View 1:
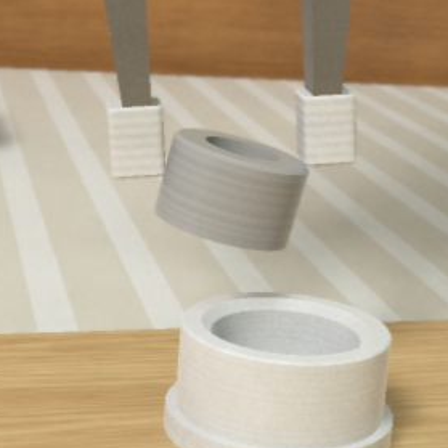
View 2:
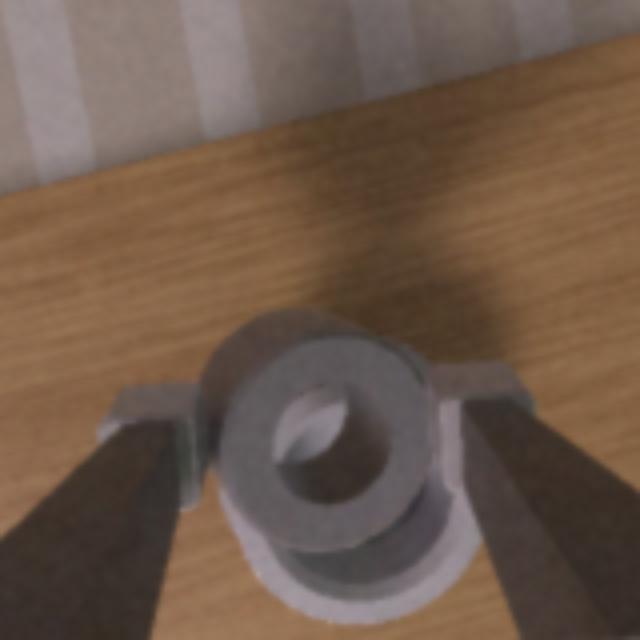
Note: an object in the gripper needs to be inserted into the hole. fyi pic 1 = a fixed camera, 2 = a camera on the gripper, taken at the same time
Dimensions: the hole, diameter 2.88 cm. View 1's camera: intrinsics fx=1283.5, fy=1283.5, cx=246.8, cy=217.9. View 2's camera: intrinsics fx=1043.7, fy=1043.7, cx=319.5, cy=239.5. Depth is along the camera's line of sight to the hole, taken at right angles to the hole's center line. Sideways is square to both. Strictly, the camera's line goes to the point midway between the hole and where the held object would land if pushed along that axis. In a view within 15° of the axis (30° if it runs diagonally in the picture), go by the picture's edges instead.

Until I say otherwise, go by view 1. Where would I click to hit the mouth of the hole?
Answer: (286, 324)

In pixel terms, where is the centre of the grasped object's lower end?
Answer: (221, 226)

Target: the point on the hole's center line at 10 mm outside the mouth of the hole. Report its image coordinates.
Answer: (291, 275)

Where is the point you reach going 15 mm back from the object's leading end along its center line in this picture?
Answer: (240, 155)

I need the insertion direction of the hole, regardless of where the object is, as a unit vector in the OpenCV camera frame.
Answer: [-0.08, 0.97, 0.25]

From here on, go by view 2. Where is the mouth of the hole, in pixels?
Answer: (366, 501)

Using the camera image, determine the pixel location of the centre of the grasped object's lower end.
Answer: (293, 408)

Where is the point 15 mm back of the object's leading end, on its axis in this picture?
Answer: (329, 439)

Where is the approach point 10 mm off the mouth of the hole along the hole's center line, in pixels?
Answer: (378, 526)

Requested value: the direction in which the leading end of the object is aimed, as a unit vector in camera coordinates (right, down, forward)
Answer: [-0.32, -0.11, 0.94]

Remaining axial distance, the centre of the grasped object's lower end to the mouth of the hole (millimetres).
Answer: 13.6 mm

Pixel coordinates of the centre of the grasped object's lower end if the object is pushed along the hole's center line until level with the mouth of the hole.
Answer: (282, 382)

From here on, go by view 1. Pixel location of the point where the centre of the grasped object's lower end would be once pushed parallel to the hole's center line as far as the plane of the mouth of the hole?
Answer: (216, 290)

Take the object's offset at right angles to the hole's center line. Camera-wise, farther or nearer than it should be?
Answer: Farther

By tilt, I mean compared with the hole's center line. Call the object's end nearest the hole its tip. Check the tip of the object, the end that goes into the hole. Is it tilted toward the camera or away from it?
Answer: Toward the camera

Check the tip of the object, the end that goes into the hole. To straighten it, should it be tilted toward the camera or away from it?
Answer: Away from it

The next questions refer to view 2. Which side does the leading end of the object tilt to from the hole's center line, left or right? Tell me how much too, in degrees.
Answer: Left, 10°
